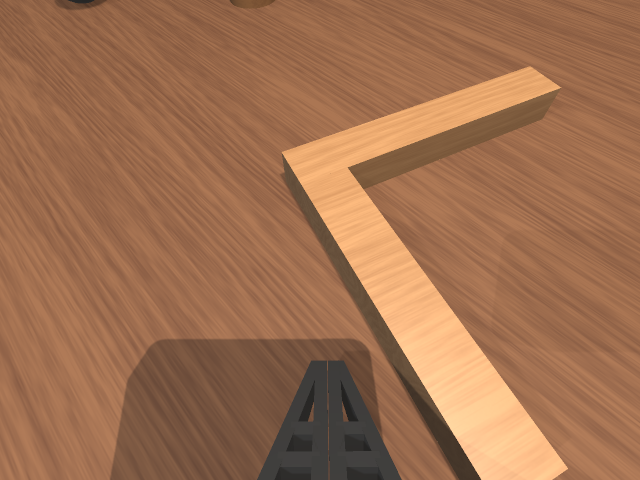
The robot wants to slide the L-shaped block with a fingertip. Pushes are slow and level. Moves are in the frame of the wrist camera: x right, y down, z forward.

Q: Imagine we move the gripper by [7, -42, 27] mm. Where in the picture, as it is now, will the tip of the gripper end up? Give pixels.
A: [345, 226]

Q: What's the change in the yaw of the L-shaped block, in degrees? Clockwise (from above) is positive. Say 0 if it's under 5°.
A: 0
